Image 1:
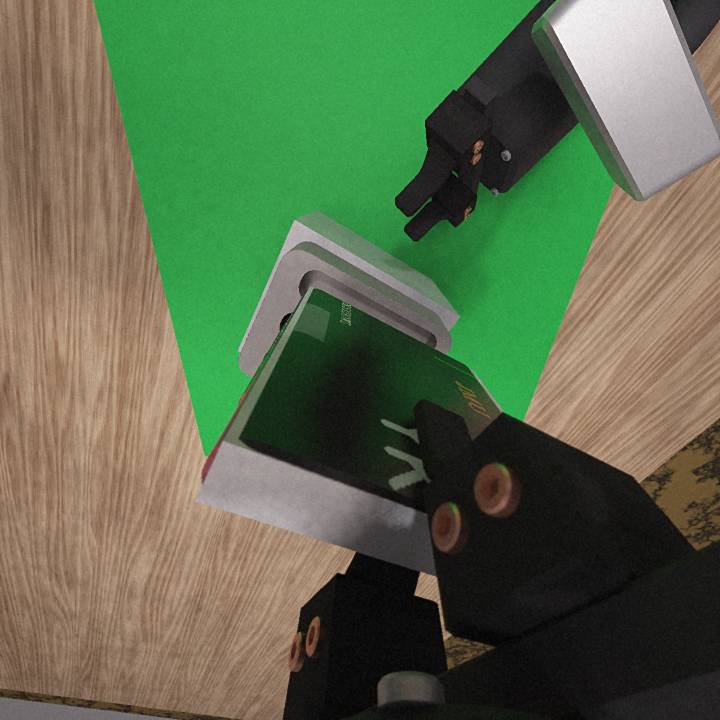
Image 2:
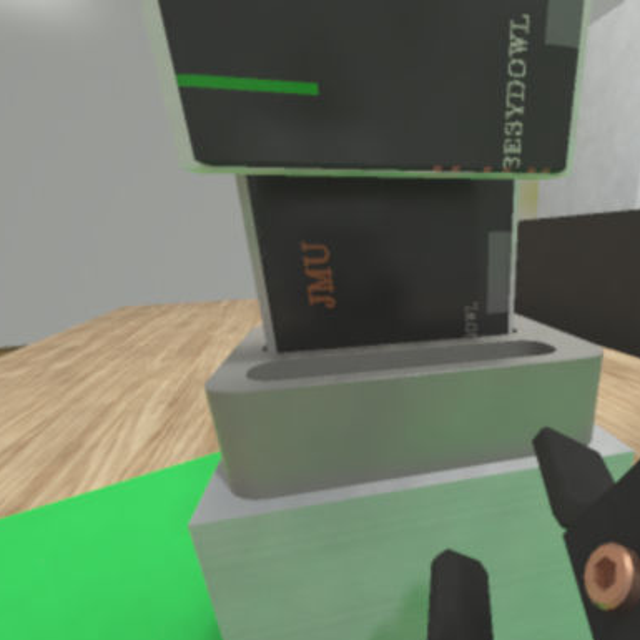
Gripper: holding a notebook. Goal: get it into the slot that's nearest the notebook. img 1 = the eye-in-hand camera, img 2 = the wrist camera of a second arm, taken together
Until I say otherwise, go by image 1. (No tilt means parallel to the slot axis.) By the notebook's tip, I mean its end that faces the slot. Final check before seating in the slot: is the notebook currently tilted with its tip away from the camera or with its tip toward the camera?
It is tilted with its tip 3° away from the camera.

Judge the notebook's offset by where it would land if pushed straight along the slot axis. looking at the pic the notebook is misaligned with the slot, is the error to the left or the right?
to the right

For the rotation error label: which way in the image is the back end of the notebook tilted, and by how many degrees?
Right, 2°

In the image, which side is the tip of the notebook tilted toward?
Left

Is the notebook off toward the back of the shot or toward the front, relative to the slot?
Toward the front

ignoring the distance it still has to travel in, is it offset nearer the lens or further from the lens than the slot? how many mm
nearer the lens, 5.1 mm

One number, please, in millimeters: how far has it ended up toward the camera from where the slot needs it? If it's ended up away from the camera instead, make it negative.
+5.1 mm
